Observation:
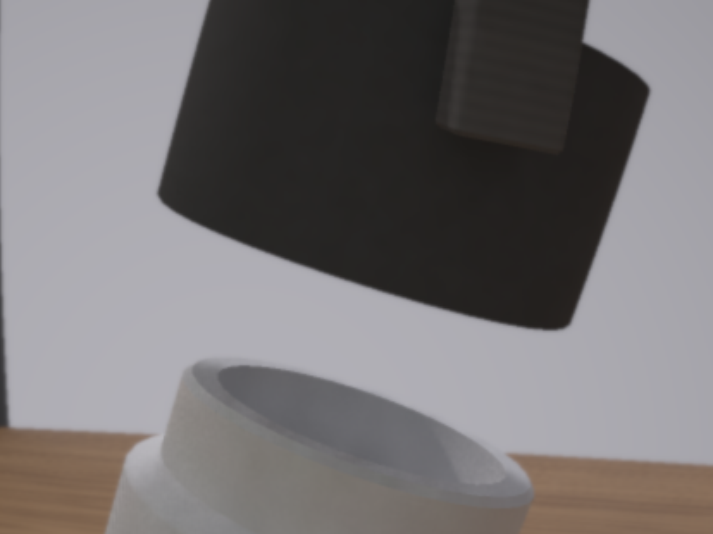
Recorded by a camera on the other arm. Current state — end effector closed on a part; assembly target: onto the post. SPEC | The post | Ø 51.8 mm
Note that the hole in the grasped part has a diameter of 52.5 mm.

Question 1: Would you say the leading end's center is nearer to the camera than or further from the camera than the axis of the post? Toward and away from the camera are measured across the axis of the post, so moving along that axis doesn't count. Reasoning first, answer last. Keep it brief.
Leading end at (366, 250), post at (363, 419)
Gap along the axis ≈ 22.5 mm
Pushed straight on, it lands at (313, 410)
Its miss has a component of 7.8 px nearer to the camera
Scale that way ≈ 1.55 px/mm
Offset = 7.8 / 1.55 = 5.0 mm
So: nearer
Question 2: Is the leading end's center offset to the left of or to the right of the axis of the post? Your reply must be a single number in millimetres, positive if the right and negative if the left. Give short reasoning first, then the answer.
Leading end at (366, 250), post at (363, 419)
Gap along the axis ≈ 22.5 mm
Pushed straight on, it lands at (313, 410)
Its miss has a component of 50.8 px to the left
Scale that way ≈ 7.32 px/mm
Offset = 50.8 / 7.32 = 6.9 mm
So: -6.9
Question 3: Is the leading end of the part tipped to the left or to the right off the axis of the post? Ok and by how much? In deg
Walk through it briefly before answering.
Leading end at (366, 250)
30 mm back along its center line: (433, 31)
If it were straight, that would be at (436, 35)
The difference has a component of 2.7 px to the left
At about 7.88 px/mm, that's 2.7 / 7.88 = 0.3 mm
Its back end leans asin(0.3 / 30) = 1° that way, so its leading end points to the right
So: 1 degree right
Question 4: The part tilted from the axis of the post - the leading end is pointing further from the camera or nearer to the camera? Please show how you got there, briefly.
Leading end at (366, 250)
30 mm back along its center line: (433, 31)
If it were straight, that would be at (436, 35)
The difference has a component of 4.6 px nearer to the camera
At about 1.61 px/mm, that's 4.6 / 1.61 = 2.9 mm
Its back end leans asin(2.9 / 30) = 6° that way, so its leading end points further from the camera
So: further
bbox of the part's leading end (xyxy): [158, 189, 568, 331]
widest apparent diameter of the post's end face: 356 px
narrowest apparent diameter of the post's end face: 76 px
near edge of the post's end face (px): (354, 464)
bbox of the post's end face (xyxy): [192, 357, 529, 496]
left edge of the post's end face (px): (196, 362)
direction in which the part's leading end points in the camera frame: [-0.26, 0.88, 0.38]
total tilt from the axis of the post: 5 degrees
